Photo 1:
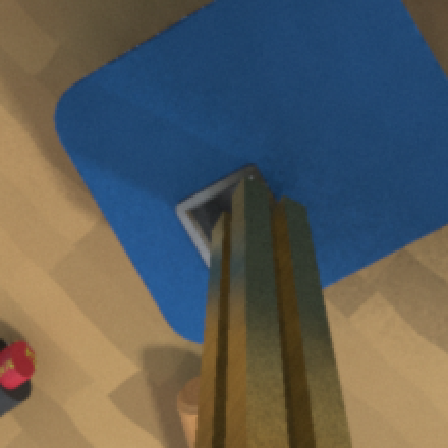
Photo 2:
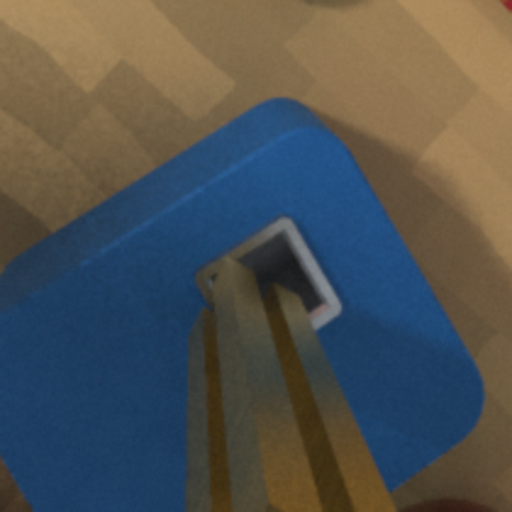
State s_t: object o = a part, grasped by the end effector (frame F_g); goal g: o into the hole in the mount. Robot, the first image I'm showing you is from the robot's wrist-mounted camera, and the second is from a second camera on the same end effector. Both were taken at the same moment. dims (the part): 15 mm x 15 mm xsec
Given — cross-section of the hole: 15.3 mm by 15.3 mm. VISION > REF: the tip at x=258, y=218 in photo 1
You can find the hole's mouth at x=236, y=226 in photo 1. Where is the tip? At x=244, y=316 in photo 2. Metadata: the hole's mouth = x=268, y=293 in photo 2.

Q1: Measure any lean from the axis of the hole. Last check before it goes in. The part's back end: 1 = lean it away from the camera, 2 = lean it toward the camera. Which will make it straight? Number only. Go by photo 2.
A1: 1
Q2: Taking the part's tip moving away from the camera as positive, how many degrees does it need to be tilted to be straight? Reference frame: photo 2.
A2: -9°
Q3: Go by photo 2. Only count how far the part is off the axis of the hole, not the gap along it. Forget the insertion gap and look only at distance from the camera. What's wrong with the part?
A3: Too far from the camera.
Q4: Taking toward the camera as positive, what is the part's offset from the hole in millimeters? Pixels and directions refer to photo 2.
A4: -1.3 mm
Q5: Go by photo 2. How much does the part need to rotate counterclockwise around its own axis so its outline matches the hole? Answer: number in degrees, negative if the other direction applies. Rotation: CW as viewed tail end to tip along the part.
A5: -31
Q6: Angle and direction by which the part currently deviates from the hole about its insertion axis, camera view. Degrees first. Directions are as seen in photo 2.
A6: 31° counterclockwise
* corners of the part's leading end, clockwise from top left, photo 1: x=244, y=175, x=306, y=205, x=272, y=259, x=212, y=230
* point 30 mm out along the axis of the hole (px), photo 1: x=225, y=308
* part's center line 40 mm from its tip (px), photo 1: x=266, y=378
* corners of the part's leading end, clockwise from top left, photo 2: x=226, y=256, x=299, y=296, x=262, y=378, x=188, y=336
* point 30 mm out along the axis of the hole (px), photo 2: x=304, y=399
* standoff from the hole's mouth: 1.9 mm
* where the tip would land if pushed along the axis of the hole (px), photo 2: x=242, y=310
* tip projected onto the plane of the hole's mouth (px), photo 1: x=258, y=214
